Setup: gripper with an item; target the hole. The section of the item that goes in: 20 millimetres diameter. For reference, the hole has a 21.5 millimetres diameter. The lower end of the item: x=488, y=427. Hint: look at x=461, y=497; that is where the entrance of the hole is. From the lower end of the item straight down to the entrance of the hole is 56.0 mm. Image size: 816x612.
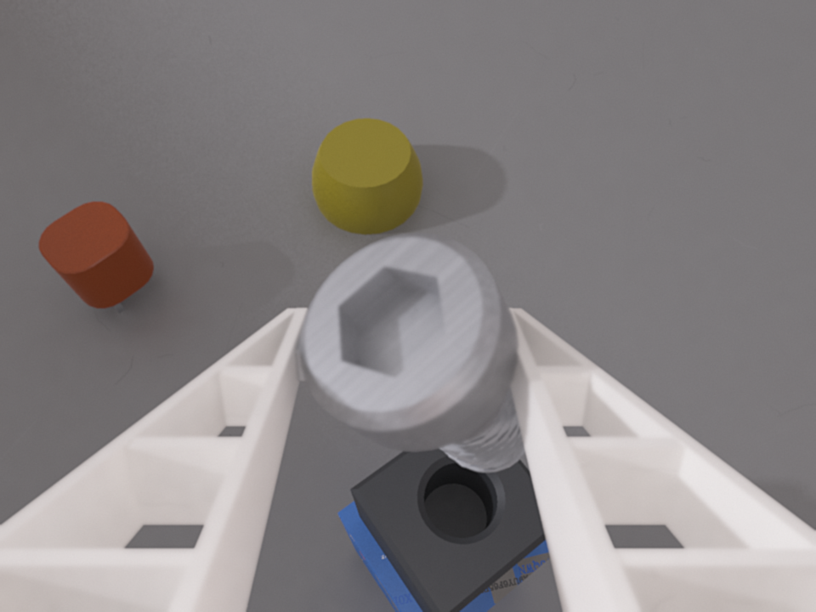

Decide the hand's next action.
Swing the item's rear end 21 deg right, pivoting on its tip. Shift the item 1.6 mm left and 2.9 mm down in the image. Then push it straight in.
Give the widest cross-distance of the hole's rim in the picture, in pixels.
77 px
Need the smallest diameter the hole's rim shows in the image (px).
73 px
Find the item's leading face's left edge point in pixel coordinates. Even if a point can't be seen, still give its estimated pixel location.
x=448, y=432
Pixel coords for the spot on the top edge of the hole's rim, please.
x=459, y=460
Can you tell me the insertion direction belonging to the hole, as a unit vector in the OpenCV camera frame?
[0.00, 0.48, 0.88]
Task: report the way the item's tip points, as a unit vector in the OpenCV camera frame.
[0.36, 0.44, 0.82]
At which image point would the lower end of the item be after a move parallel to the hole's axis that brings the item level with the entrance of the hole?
x=466, y=487
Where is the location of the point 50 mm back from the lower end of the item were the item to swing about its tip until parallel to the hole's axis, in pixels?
x=529, y=320
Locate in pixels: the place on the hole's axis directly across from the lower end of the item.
x=482, y=441
